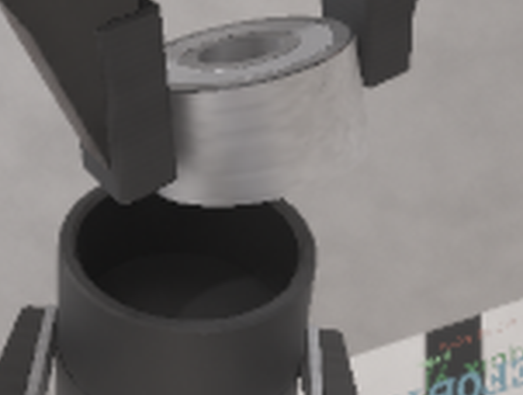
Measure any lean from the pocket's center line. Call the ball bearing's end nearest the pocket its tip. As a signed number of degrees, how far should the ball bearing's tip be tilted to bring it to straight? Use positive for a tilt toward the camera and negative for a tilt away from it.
-12°
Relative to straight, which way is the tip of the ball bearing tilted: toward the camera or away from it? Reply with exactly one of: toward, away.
toward
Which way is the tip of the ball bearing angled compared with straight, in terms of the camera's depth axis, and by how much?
Toward the camera, 12°
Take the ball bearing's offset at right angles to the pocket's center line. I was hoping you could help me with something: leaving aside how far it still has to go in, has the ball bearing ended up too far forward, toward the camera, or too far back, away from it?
back
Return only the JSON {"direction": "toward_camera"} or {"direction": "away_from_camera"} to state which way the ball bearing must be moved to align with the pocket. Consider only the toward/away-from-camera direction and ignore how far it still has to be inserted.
{"direction": "toward_camera"}
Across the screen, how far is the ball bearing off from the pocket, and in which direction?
7.3 mm to the right
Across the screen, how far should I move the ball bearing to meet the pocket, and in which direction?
7.3 mm to the left
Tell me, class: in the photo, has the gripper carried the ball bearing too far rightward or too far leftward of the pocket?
It has carried it too far rightward.
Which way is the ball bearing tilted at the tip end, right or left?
Right
